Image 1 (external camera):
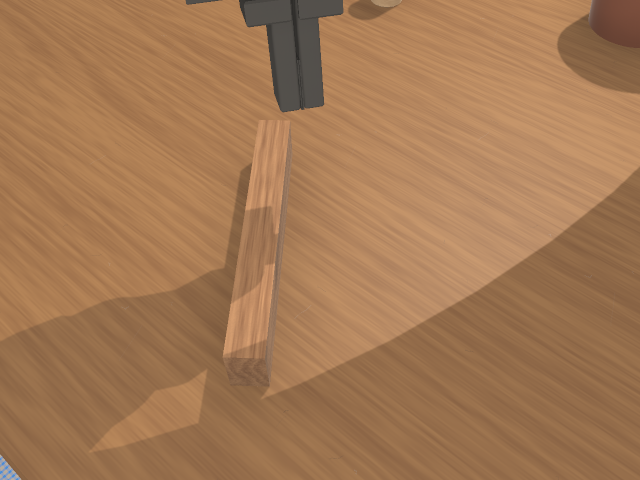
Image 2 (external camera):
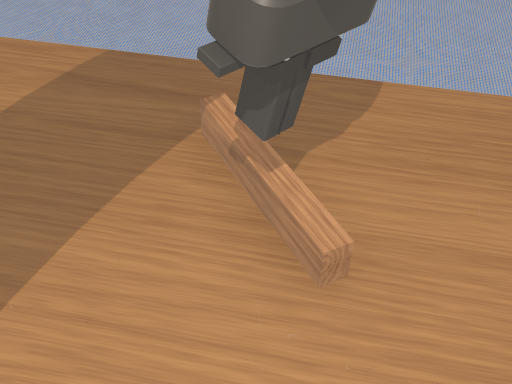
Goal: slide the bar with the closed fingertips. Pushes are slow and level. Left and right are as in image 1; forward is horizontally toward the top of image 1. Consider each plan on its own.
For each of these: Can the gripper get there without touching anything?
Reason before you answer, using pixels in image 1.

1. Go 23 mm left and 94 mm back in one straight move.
Path of the gripper's tip: (298, 100) to (238, 246)
Height above the table: 87 mm to 87 mm
Nothing is in the way.
Answer: Yes.

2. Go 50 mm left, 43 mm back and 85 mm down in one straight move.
Path of the gripper's tip: (298, 100) to (215, 266)
Height above the table: 87 mm to 3 mm
After 70 mm, a finger hits the bar at (246, 200).
Answer: No.

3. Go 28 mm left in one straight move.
Path of the gripper's tip: (298, 100) to (243, 100)
Height above the table: 87 mm to 87 mm
Nothing is in the way.
Answer: Yes.
